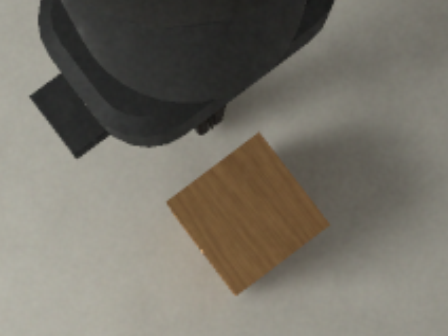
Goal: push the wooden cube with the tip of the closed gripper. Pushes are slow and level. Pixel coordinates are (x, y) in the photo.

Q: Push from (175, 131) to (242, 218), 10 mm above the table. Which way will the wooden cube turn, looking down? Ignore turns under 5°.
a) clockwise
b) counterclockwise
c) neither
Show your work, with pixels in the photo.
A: In the photo, it goes mostly down.
The center of mass is at (246, 219).
The push's line passes through the center of mass.
Pushing down, through the center of mass, slides it with almost no turn.
Answer: c
